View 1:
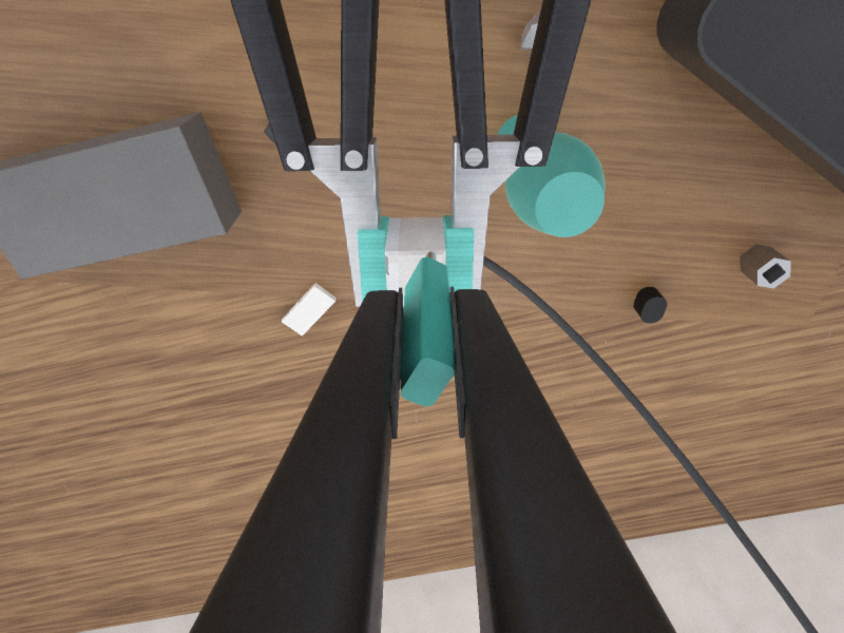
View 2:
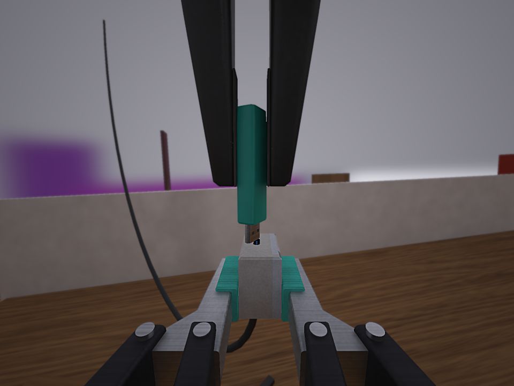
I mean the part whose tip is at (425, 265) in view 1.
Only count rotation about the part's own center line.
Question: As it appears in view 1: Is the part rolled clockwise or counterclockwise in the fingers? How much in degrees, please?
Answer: 28° clockwise

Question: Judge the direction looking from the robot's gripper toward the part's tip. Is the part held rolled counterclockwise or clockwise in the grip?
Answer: clockwise
